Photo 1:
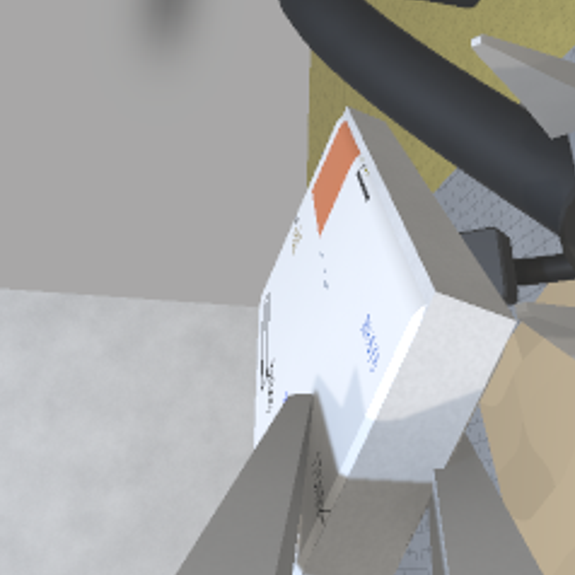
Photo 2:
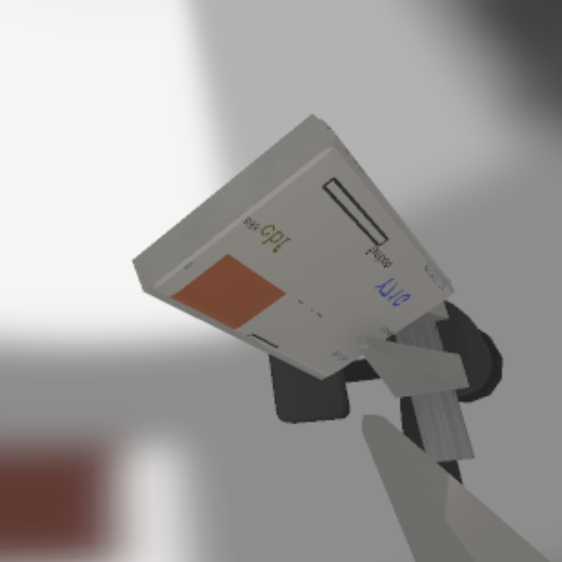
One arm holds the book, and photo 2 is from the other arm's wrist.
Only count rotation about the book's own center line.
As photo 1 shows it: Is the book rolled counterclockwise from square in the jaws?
No

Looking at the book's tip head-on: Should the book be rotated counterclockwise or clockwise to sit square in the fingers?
Clockwise

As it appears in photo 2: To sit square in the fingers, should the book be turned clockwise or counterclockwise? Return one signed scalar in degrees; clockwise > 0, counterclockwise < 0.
+22

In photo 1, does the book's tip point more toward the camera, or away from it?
Away
